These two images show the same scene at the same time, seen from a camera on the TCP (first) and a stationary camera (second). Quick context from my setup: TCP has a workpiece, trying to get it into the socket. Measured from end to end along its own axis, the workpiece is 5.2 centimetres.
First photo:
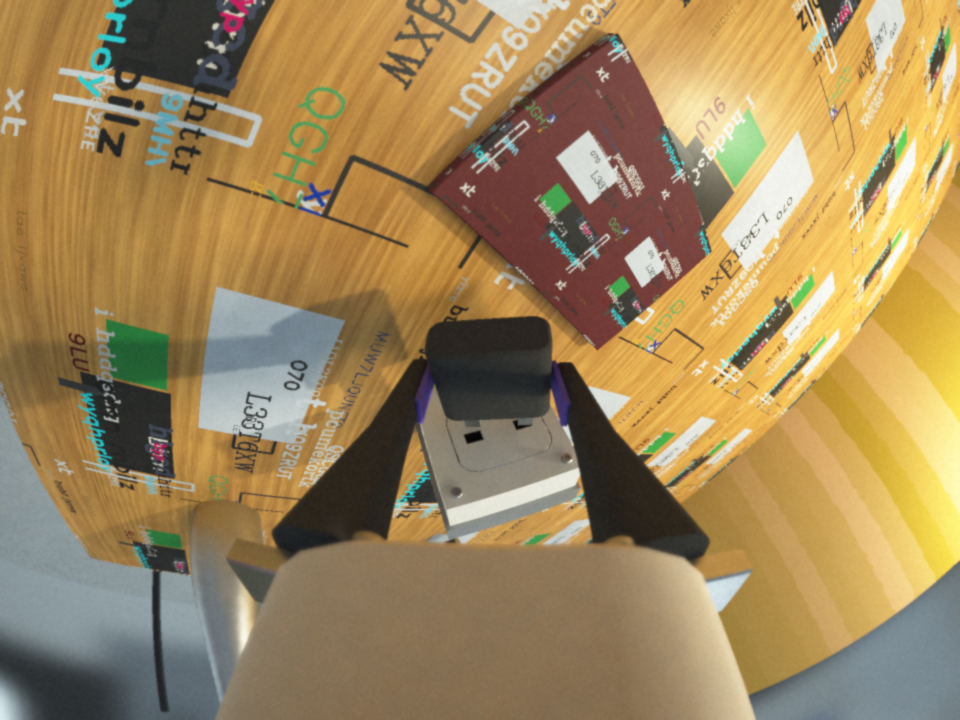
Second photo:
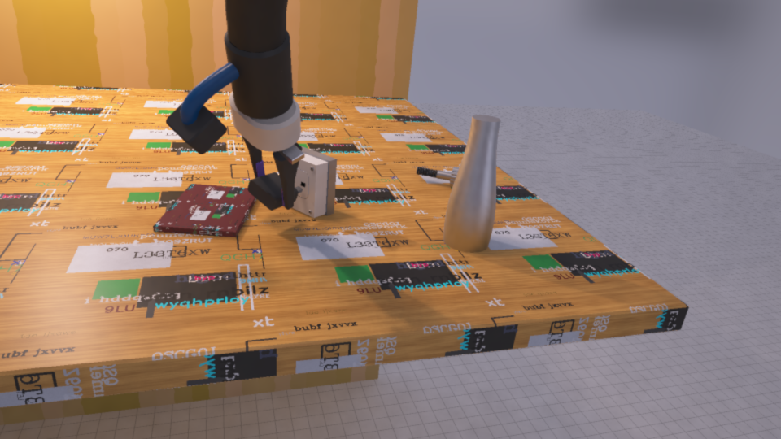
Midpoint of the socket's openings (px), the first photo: [498, 430]
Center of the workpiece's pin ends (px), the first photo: [499, 422]
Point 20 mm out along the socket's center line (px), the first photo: [500, 401]
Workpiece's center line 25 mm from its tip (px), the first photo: [494, 386]
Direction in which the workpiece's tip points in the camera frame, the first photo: [0.11, 0.67, 0.74]
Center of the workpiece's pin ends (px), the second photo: [293, 183]
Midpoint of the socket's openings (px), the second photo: [296, 181]
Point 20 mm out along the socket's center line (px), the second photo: [282, 185]
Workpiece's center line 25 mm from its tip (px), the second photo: [278, 188]
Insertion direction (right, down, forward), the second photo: [0.63, -0.26, 0.73]
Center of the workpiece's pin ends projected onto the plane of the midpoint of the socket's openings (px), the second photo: [295, 182]
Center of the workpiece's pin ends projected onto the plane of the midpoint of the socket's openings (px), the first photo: [499, 426]

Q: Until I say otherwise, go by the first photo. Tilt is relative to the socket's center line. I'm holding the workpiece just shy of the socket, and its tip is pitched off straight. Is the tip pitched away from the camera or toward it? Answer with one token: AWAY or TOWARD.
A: AWAY

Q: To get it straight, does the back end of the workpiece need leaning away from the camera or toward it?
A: Away from the camera

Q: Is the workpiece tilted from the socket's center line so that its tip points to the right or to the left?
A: Right

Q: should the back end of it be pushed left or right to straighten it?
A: right

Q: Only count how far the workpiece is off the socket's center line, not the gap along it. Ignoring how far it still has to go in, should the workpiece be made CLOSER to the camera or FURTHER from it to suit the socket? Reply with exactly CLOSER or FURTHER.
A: CLOSER

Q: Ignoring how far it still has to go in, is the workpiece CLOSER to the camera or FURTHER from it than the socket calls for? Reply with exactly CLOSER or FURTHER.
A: FURTHER

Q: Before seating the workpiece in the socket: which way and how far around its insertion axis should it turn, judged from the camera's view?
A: counterclockwise 20°

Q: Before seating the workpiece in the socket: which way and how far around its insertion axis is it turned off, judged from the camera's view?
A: clockwise 20°
